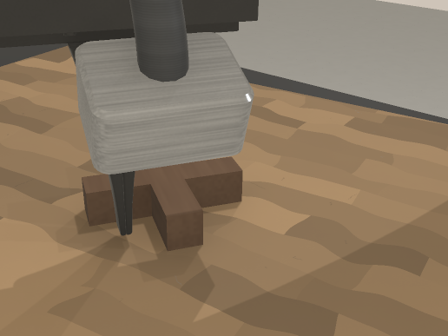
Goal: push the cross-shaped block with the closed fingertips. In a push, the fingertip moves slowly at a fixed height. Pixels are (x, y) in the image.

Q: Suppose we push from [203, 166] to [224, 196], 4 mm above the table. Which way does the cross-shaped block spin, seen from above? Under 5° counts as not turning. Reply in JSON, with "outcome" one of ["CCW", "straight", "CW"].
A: {"outcome": "CW"}
